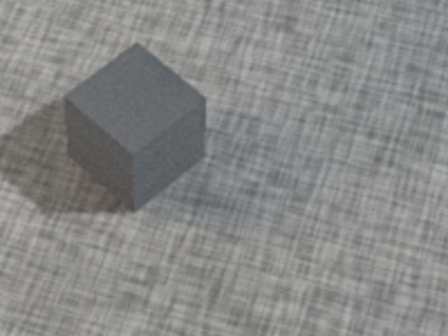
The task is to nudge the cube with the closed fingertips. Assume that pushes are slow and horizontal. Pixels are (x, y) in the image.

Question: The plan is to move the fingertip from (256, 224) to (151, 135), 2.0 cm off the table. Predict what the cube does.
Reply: It slides along with almost no turn.
